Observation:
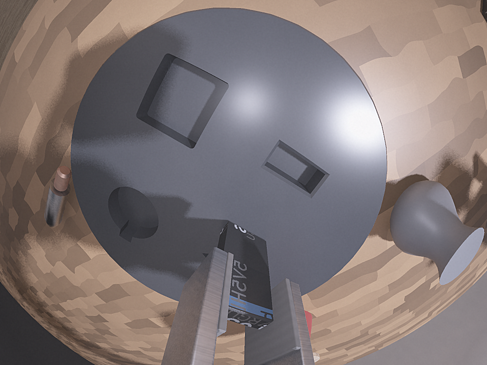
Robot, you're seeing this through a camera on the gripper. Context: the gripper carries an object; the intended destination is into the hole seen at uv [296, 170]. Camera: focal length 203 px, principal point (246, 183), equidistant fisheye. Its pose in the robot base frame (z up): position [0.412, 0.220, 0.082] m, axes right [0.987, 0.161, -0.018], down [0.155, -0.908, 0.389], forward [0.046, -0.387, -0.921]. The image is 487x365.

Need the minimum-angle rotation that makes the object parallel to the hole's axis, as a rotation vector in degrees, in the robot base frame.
[0, 0, 0]

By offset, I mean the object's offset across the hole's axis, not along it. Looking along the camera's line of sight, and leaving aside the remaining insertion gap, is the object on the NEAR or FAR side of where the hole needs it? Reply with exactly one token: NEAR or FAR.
FAR

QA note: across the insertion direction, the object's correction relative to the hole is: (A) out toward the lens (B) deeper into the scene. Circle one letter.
A

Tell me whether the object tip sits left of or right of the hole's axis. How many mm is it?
24 mm left

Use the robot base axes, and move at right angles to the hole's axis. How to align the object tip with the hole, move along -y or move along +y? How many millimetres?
31 mm +y

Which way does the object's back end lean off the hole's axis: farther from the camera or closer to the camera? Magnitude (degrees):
0 degrees

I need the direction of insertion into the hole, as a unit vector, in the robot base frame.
[0.00, 0.00, -1.00]

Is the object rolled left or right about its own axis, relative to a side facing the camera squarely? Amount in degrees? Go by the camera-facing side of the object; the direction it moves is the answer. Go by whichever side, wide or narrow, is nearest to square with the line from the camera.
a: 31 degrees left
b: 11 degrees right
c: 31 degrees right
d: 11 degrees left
c

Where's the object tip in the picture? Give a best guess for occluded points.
(243, 235)

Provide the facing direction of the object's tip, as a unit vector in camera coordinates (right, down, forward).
[0.02, -0.39, 0.92]

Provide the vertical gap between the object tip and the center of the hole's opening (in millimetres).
0

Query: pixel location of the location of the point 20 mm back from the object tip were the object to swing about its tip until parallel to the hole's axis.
(242, 271)

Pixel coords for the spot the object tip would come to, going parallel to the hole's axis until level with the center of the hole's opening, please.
(243, 235)
